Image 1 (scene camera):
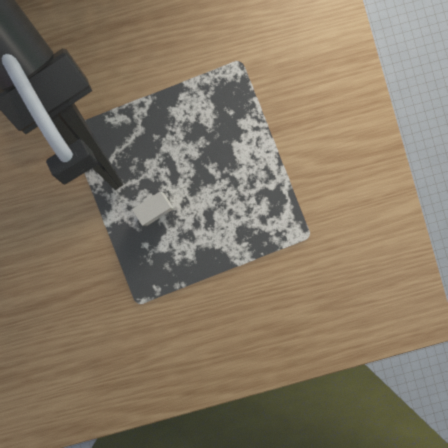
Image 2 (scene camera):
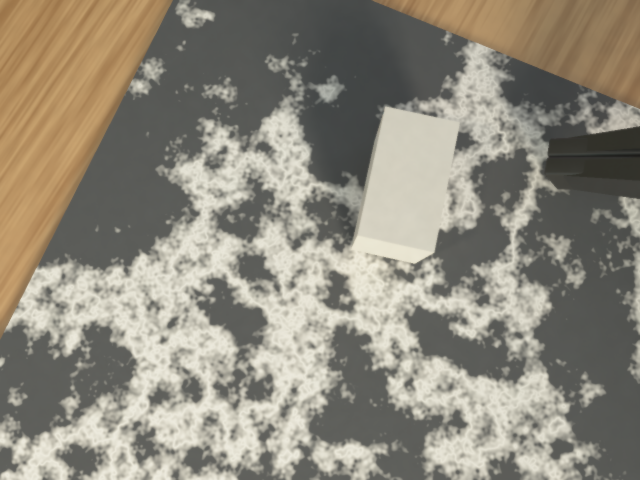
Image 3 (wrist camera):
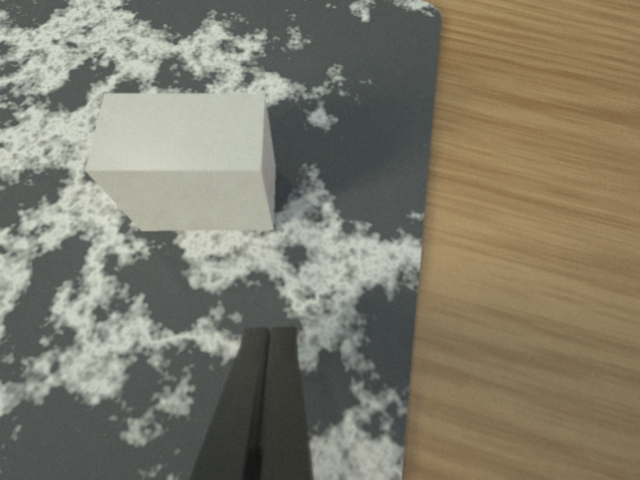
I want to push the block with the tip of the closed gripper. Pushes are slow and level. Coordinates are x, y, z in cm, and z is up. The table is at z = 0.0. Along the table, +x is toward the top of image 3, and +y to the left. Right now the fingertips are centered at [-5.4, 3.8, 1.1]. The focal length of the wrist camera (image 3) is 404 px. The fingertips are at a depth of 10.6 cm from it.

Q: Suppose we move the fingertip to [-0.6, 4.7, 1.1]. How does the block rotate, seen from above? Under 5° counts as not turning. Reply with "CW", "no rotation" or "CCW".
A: CCW

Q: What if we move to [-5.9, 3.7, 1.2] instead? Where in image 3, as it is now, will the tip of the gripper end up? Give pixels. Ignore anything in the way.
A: [274, 369]
